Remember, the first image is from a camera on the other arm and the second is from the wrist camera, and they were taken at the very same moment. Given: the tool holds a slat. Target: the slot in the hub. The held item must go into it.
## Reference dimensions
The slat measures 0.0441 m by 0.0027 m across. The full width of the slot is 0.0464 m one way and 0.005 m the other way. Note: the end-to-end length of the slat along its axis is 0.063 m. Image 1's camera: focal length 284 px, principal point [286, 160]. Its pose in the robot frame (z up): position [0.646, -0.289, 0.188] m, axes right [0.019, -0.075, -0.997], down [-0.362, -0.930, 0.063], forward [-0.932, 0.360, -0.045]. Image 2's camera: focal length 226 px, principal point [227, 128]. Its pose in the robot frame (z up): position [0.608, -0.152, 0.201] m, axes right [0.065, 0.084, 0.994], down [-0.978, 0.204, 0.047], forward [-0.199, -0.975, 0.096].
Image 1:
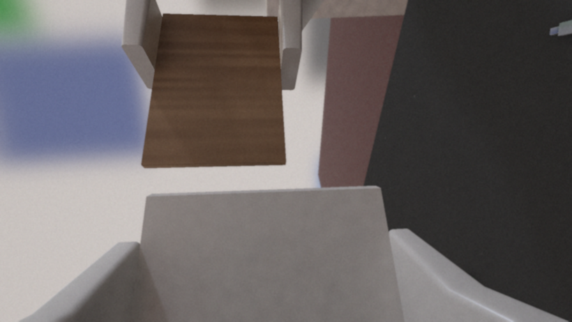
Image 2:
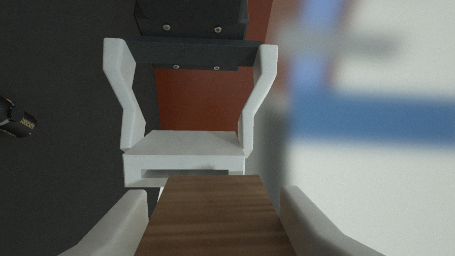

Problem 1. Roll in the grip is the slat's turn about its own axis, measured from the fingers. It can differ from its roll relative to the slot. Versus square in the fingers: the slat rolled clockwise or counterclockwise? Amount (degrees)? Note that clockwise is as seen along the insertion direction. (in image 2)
0°
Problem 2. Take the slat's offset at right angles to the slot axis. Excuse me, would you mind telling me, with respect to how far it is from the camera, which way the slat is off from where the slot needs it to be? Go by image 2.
Too near the camera
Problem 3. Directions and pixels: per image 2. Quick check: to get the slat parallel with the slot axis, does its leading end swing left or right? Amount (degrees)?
0°
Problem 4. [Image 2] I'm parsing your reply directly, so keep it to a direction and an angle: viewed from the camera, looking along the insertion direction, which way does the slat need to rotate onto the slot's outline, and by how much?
clockwise 2°
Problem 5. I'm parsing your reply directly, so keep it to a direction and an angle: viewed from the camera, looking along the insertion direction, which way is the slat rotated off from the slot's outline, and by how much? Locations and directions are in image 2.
counterclockwise 2°
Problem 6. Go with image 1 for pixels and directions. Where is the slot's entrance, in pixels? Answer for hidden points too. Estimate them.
[266, 197]
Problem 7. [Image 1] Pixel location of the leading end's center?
[216, 165]
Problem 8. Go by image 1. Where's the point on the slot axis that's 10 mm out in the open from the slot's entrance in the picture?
[265, 167]
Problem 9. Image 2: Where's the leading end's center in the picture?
[214, 177]
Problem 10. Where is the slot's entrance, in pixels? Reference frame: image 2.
[185, 173]
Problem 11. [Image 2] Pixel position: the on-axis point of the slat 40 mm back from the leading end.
[215, 231]
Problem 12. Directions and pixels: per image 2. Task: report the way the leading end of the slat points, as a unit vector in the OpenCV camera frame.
[-0.06, -0.22, 0.97]
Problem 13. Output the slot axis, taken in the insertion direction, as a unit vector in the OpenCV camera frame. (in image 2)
[-0.06, -0.20, 0.98]
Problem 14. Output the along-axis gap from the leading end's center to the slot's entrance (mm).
10 mm
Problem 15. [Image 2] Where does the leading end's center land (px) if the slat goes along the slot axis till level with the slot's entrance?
[214, 169]
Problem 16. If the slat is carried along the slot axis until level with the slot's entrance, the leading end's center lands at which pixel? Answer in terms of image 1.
[214, 197]
